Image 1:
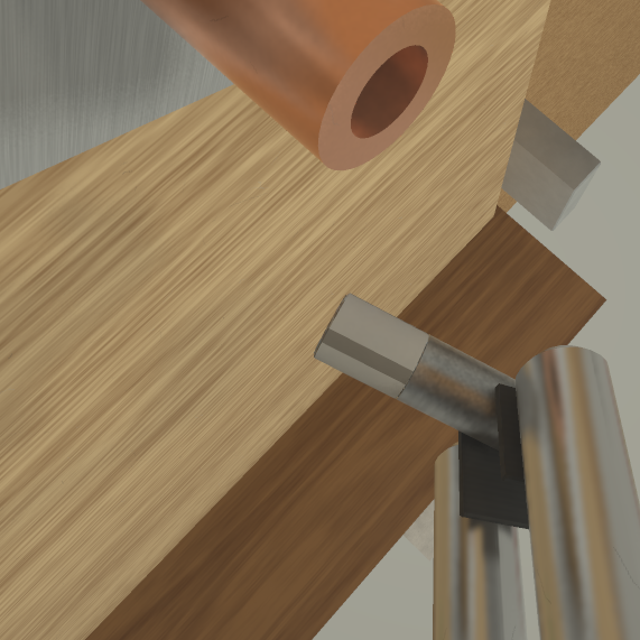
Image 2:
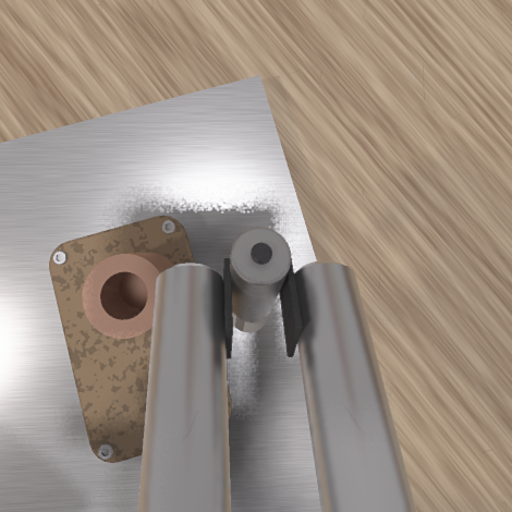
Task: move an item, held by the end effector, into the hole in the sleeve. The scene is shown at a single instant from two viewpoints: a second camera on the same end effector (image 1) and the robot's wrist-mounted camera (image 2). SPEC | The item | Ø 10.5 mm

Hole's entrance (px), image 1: (390, 93)
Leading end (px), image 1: (329, 324)
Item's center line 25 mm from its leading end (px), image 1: (481, 402)
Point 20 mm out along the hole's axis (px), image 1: (520, 205)
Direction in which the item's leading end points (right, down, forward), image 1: [-0.87, -0.47, -0.14]
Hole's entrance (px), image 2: (124, 295)
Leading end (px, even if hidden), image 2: (248, 311)
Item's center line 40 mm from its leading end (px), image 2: (259, 262)
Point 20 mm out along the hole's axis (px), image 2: (108, 304)
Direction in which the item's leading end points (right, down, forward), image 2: [-0.01, 0.47, 0.88]
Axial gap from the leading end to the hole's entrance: 8.1 mm
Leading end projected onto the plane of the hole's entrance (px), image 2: (245, 307)
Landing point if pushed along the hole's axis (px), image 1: (289, 286)

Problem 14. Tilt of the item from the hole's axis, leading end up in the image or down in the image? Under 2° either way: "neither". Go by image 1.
Down

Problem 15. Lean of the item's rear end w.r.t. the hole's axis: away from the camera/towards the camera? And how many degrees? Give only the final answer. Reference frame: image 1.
Away, 14°

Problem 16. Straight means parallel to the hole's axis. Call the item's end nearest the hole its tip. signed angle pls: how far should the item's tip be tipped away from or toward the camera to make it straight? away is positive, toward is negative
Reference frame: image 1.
+14°

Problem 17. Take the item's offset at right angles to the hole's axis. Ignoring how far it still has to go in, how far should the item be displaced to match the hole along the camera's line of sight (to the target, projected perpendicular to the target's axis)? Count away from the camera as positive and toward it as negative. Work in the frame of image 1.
-19.1 mm

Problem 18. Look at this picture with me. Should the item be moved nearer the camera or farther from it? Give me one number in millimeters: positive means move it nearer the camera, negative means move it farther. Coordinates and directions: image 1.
+19.1 mm

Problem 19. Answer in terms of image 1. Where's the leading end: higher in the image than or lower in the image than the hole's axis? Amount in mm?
Lower, 27.1 mm

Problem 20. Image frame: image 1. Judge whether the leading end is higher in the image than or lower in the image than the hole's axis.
Lower
